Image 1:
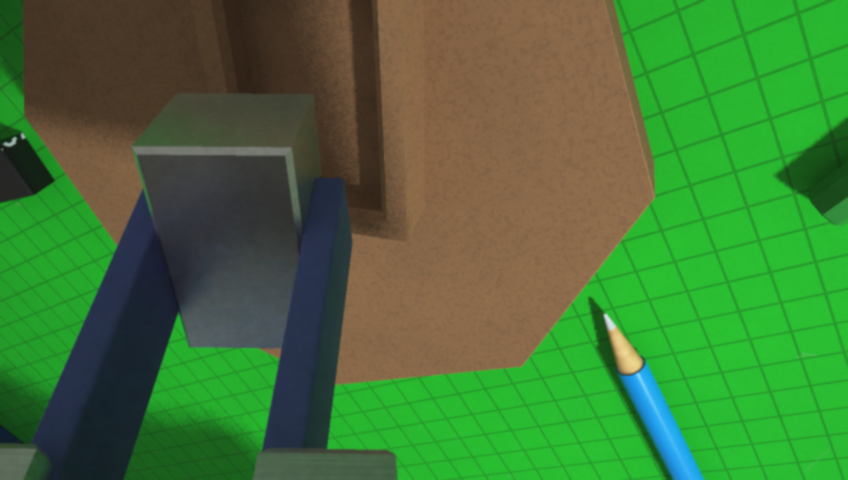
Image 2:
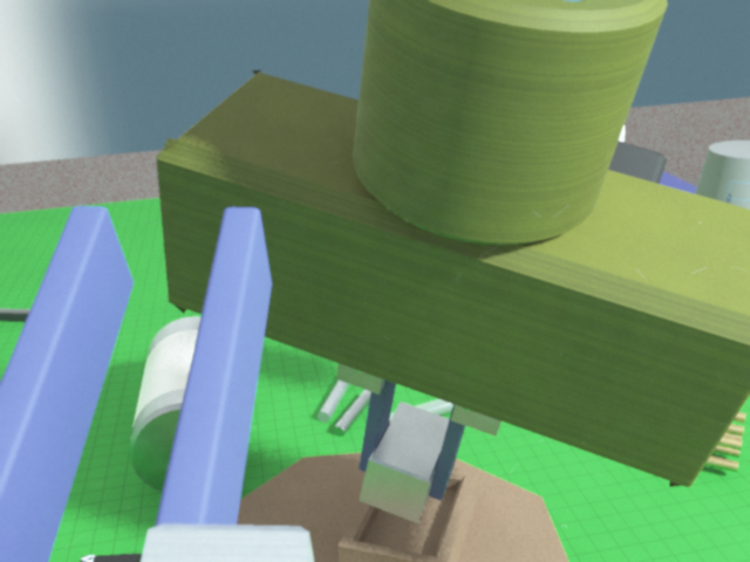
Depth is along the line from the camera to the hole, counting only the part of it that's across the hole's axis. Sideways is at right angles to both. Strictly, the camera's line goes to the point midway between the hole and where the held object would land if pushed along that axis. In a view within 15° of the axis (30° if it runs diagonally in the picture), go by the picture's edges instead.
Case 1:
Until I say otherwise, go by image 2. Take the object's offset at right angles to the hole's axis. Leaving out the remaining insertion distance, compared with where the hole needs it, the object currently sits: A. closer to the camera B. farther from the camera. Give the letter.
A
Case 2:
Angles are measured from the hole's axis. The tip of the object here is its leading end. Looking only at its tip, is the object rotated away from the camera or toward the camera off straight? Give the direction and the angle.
Away from the camera, 4°
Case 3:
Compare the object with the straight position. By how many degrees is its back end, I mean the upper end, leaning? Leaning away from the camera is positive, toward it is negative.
-4°
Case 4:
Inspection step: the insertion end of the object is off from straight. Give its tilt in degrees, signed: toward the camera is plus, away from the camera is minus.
-4°
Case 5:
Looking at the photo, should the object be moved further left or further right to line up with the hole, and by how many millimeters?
Further right, 3 mm
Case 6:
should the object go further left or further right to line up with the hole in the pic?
further right
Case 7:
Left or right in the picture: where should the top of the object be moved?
Left
